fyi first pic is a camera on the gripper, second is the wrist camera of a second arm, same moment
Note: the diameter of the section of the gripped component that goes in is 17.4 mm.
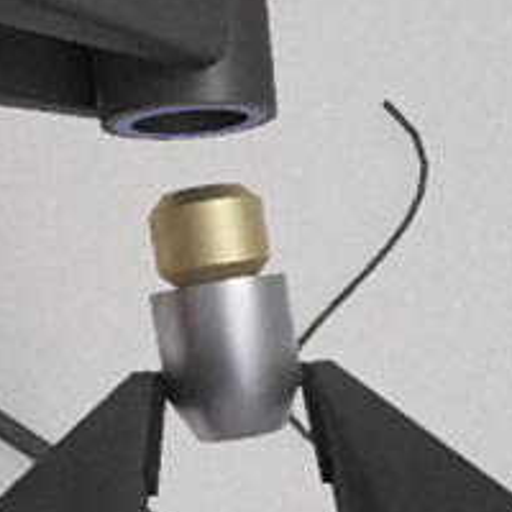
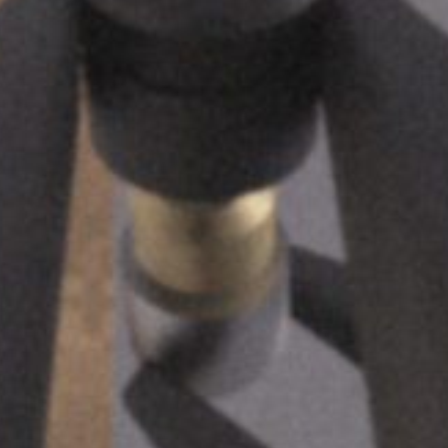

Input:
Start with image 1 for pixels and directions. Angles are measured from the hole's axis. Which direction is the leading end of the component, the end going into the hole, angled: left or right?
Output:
left

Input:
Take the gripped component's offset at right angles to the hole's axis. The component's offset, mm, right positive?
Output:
0.7 mm

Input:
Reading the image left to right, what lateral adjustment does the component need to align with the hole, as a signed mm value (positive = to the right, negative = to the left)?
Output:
-0.7 mm

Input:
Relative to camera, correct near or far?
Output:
Near

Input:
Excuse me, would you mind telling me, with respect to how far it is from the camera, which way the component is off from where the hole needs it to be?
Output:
Too far from the camera
